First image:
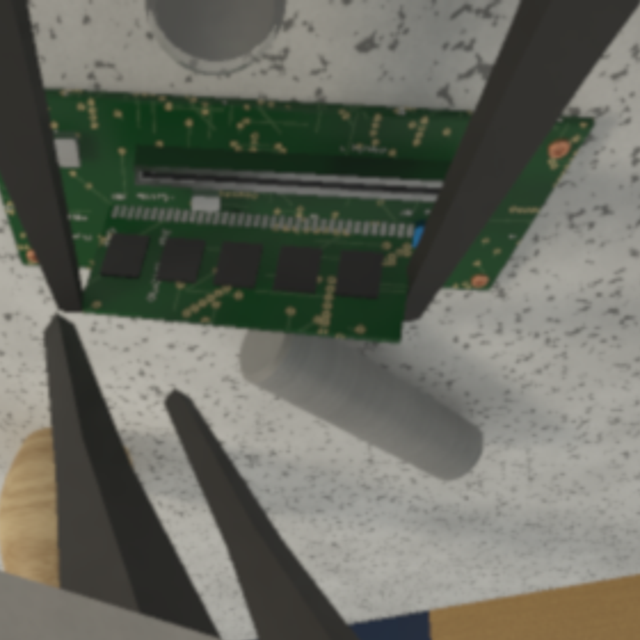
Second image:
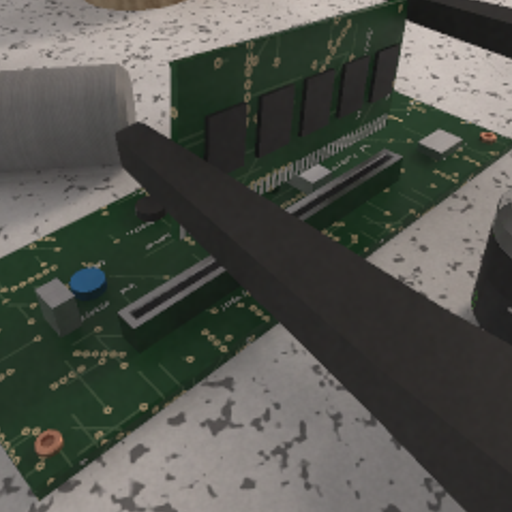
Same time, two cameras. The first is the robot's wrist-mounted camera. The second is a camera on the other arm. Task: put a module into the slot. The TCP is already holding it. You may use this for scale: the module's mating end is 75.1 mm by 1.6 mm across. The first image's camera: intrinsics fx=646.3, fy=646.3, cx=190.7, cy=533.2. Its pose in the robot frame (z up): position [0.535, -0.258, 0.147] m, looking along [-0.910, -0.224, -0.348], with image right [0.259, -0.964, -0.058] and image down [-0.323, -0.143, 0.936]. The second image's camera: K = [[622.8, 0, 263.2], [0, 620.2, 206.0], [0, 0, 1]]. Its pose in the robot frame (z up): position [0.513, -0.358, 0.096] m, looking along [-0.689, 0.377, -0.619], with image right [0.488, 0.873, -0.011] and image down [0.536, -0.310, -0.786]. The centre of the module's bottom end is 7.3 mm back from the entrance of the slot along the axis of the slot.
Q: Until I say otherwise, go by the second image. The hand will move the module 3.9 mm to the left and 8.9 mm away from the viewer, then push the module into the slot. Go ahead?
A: No. That move goes the wrong way. Tilt the module's rear end 4° to the left and 8° toward the viewer, pivoting on its leading end. Twist it 7° clockwise, as seen from its rear end. Move the module 3.9 mm to the left and 8.9 mm toward the viewer. Then slide it straight in.
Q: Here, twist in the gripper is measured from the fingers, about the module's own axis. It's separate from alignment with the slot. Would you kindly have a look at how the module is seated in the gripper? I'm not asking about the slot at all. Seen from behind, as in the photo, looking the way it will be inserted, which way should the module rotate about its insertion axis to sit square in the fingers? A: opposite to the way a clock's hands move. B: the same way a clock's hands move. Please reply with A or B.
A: B
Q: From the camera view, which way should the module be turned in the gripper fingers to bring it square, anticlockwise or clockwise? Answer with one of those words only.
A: clockwise
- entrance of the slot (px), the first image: (295, 184)
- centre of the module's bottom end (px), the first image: (256, 216)
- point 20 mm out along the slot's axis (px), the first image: (295, 248)
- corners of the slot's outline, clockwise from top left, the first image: (146, 172), (446, 188), (443, 195), (147, 179)
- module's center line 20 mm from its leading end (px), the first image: (242, 282)
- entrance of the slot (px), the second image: (280, 223)
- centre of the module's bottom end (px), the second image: (299, 172)
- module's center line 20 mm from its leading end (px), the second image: (309, 84)
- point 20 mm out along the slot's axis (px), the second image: (281, 144)
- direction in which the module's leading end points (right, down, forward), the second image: [-0.07, 0.86, 0.51]
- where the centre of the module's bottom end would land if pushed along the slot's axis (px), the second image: (298, 198)
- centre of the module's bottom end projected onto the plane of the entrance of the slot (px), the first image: (257, 193)
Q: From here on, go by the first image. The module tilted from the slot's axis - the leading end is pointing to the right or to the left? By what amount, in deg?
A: 8° right
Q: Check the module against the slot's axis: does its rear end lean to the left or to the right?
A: left
